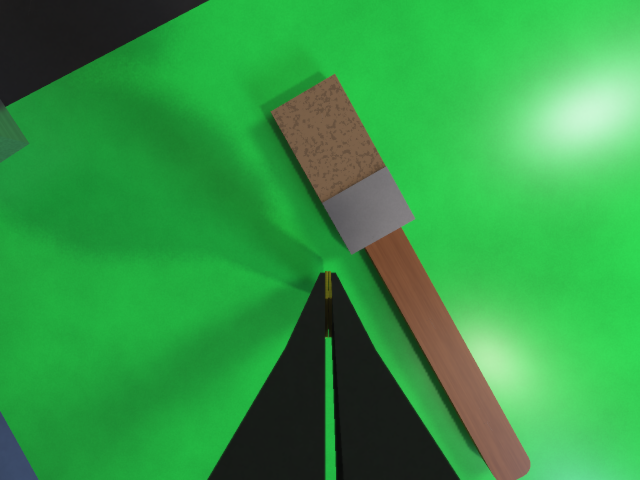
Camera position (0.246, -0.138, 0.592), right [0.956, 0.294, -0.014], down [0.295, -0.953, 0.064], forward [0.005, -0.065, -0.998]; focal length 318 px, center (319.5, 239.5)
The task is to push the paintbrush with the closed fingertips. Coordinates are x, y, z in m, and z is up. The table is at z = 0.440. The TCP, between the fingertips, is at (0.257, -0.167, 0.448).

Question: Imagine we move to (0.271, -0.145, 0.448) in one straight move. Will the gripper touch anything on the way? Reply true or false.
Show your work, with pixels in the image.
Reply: Path of the gripper's tip: (327, 287) to (372, 250)
Height above the table: 0.008 m to 0.008 m
After 0.013 m, a finger hits the paintbrush at (351, 252).
Answer: true

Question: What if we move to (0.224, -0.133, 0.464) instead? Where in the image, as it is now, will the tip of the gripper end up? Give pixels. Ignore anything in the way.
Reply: (275, 192)

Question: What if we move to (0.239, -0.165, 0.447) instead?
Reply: (293, 272)

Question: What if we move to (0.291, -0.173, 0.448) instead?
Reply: (394, 322)

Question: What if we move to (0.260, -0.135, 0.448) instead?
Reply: (354, 223)

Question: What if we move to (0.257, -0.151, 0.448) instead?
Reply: (339, 254)
